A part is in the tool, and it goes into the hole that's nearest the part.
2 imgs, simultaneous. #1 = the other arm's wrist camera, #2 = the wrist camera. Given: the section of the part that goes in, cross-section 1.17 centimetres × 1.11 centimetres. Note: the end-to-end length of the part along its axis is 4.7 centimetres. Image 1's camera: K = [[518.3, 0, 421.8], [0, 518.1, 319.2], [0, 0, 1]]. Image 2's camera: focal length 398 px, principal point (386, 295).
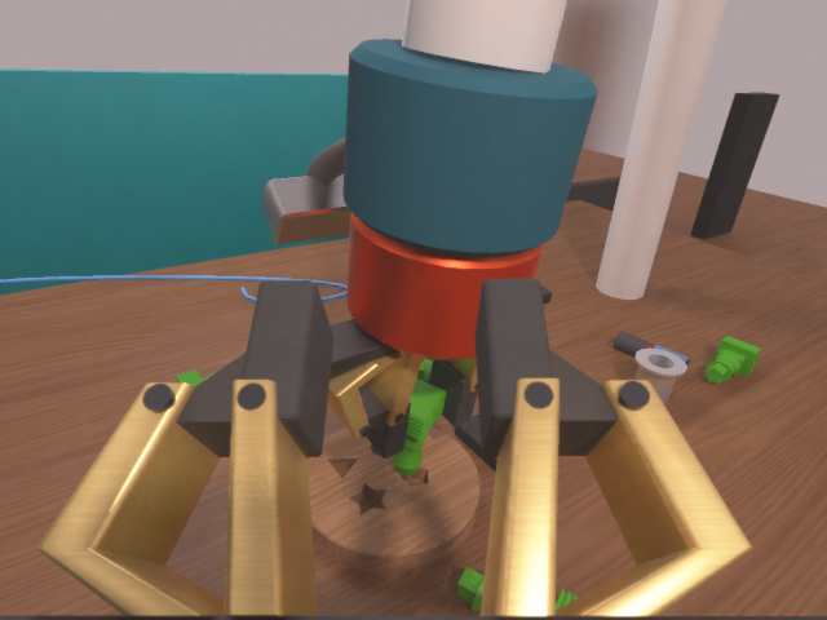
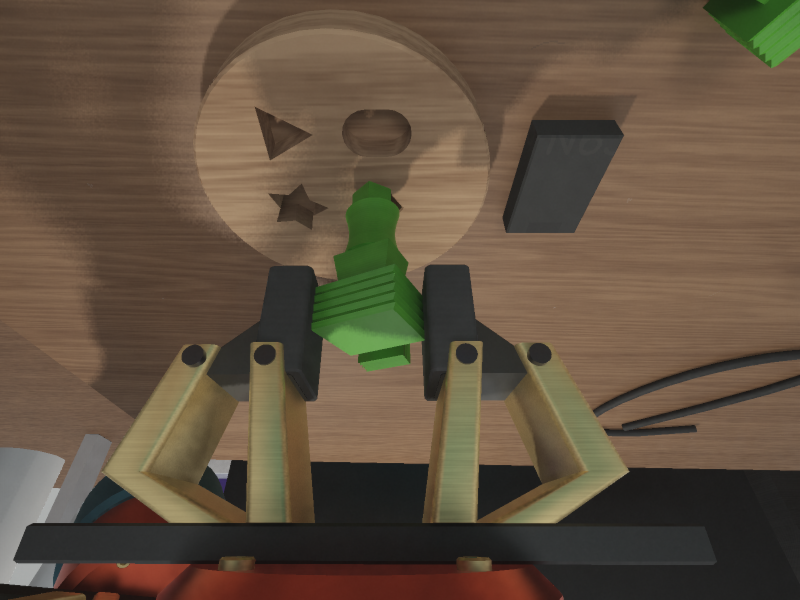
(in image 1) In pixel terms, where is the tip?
(405, 468)
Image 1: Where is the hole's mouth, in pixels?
(415, 475)
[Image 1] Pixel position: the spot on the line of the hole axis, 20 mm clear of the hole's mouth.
(417, 444)
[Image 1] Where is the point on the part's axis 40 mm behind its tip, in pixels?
(415, 408)
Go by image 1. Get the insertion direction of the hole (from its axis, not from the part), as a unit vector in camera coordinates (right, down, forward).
[-0.05, 0.88, 0.48]
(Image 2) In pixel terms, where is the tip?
(373, 195)
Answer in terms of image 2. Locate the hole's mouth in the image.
(379, 207)
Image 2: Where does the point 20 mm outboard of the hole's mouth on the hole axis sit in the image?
(377, 254)
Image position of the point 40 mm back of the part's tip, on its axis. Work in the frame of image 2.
(370, 310)
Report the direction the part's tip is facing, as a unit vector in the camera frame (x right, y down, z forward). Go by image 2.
[0.00, -0.86, 0.51]
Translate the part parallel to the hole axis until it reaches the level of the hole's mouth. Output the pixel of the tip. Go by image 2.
(373, 193)
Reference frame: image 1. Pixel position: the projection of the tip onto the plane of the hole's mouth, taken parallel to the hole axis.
(405, 469)
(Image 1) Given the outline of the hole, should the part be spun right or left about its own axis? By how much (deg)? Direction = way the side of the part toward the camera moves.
Left, 26°
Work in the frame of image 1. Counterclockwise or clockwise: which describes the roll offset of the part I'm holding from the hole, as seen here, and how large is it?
Counterclockwise, 26°.
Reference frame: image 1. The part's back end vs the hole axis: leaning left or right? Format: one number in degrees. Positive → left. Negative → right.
-4
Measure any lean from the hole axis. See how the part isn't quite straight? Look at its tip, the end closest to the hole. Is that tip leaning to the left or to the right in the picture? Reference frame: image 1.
Left
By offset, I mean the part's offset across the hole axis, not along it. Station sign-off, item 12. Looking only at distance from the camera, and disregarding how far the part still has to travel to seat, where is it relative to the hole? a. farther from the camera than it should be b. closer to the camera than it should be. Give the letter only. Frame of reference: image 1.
a
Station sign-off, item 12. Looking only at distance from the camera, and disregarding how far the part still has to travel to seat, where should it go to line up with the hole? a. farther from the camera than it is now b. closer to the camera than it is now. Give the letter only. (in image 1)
b
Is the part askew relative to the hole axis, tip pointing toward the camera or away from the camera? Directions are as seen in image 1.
Away
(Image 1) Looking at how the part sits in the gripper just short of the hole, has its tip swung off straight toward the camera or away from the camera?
Its tip has swung 5° away from the camera.
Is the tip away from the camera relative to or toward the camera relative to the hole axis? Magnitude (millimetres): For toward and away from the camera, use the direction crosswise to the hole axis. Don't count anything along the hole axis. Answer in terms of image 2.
Toward, 6 mm
